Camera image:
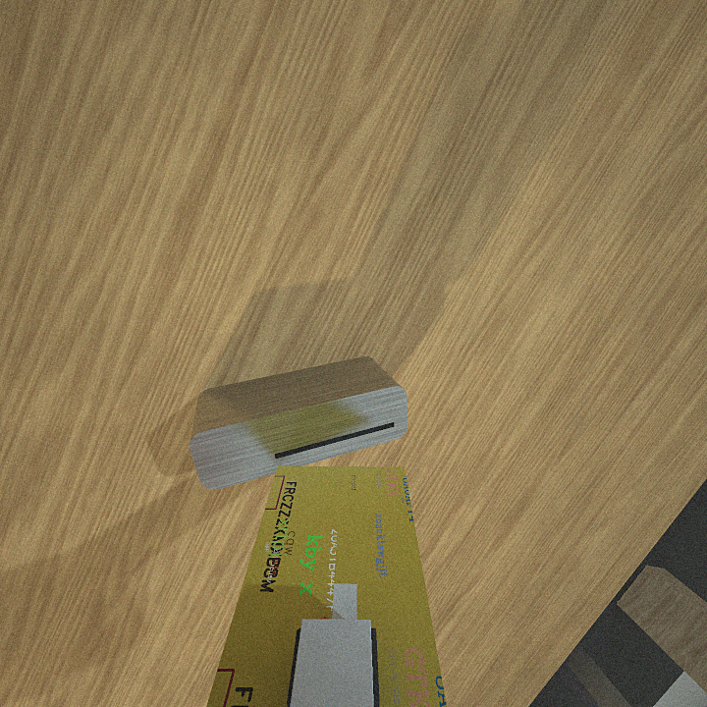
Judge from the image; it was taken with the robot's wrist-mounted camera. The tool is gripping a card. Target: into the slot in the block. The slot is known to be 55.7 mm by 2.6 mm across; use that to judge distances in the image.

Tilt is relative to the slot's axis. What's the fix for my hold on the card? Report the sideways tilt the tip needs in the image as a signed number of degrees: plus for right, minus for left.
-19°
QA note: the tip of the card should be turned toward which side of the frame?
Left
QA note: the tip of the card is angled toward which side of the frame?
Right
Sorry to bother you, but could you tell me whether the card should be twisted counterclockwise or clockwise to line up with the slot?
Counterclockwise
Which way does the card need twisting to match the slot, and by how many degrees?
Counterclockwise, 5°
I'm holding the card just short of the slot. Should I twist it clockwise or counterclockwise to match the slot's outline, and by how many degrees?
Counterclockwise, 5 degrees.
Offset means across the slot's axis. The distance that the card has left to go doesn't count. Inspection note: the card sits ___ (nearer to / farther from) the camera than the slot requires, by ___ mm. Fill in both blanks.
Farther from, 6 mm
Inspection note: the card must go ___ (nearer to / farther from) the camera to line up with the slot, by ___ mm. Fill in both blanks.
Nearer to, 6 mm
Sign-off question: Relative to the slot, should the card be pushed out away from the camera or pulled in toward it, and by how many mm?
In toward the camera, 6 mm
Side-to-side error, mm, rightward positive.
-4 mm
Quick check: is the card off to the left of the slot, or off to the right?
It's off to the left.
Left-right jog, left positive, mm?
-4 mm
